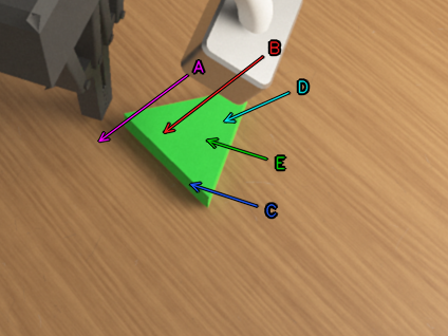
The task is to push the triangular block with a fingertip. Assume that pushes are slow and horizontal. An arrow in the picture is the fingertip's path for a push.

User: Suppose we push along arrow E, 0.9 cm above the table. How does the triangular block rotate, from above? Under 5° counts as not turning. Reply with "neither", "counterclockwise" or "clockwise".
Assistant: neither
